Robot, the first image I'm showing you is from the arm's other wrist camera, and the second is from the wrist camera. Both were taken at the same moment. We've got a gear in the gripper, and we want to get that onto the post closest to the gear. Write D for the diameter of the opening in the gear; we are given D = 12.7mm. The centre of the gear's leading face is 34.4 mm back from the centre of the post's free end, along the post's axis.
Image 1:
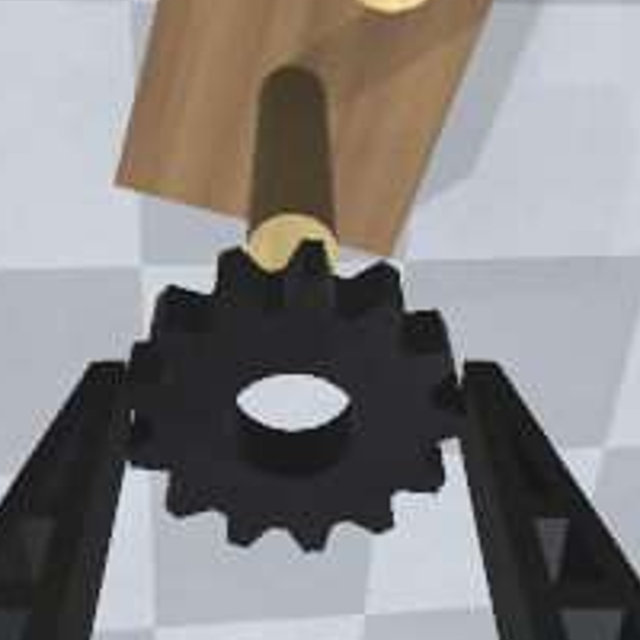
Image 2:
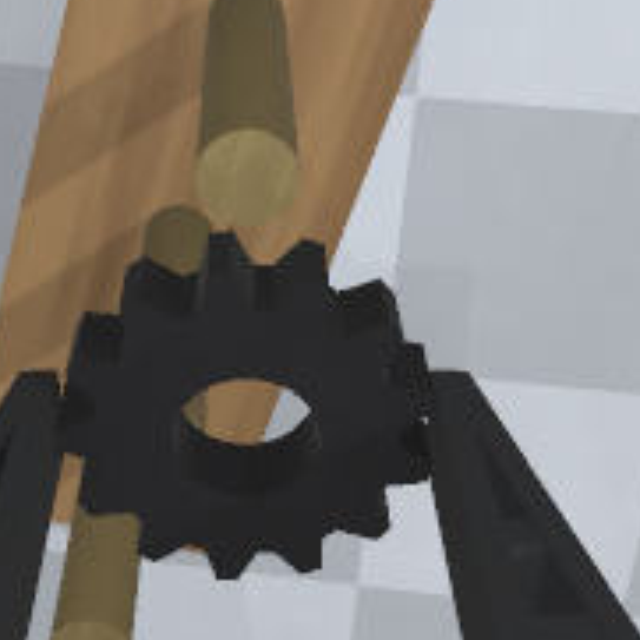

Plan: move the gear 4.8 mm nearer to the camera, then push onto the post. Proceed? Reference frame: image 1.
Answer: Not yet. That move goes the wrong way. Shift the gear 4.8 mm further from the camera. Then guide it straight on.
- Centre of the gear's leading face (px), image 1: (292, 381)
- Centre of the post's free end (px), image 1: (291, 255)
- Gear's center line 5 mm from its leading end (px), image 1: (292, 412)
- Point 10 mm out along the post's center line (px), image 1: (291, 295)
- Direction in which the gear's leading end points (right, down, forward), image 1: [0.00, -0.50, 0.87]
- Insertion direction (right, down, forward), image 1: [0.00, -0.50, 0.87]
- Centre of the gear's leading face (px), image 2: (246, 389)
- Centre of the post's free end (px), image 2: (247, 178)
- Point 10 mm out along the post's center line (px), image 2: (247, 219)
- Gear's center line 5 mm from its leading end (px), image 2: (246, 422)
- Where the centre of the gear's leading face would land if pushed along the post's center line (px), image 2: (245, 215)
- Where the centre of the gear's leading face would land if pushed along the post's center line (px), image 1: (293, 223)
